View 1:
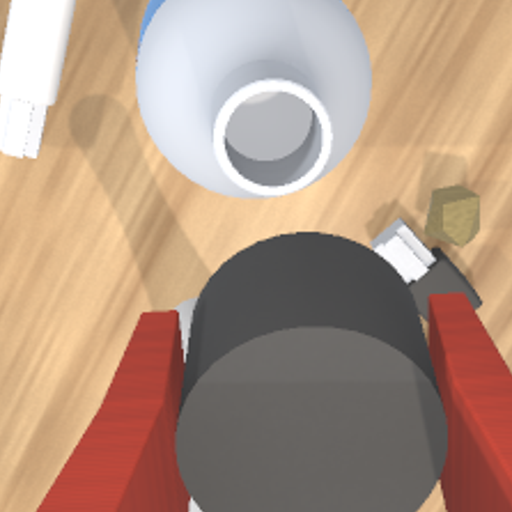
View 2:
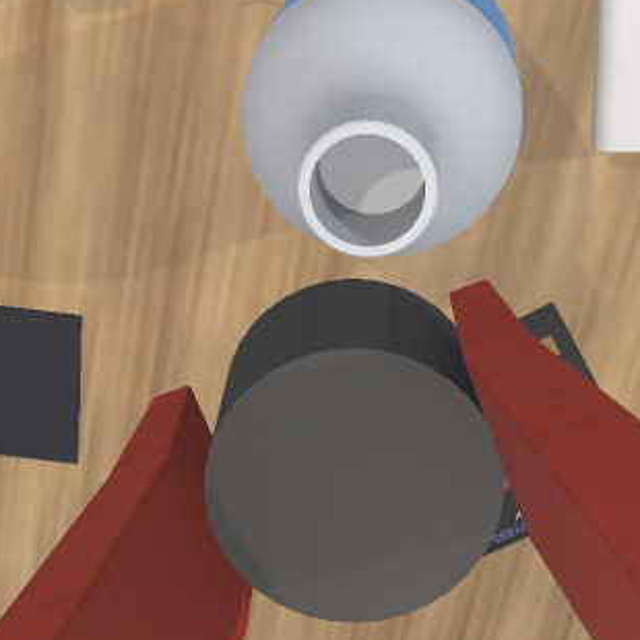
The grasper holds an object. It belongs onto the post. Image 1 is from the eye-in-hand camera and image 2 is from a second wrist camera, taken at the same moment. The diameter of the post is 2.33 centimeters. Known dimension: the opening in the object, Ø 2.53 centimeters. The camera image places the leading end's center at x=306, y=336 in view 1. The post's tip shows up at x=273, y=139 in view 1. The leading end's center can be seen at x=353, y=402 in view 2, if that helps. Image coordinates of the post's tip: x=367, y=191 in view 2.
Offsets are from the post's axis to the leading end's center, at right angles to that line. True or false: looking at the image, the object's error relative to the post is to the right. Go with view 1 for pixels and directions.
False
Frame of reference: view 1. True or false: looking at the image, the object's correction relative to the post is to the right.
True
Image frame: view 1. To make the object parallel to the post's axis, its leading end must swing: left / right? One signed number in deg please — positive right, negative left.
-6
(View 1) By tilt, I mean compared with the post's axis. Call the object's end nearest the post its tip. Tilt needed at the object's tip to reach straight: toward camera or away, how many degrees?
Away, 2°
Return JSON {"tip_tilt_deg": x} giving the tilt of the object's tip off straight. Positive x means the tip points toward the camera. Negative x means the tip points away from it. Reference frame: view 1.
{"tip_tilt_deg": 2}
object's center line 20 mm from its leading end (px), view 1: x=311, y=427
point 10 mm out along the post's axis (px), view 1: x=278, y=153
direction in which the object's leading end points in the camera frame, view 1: [-0.06, -0.44, 0.90]
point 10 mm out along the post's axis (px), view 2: x=363, y=209
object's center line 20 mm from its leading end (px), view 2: x=353, y=475
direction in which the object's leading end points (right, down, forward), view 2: [0.00, -0.36, 0.93]
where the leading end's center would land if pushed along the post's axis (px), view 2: x=387, y=179
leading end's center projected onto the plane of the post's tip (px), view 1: x=254, y=145
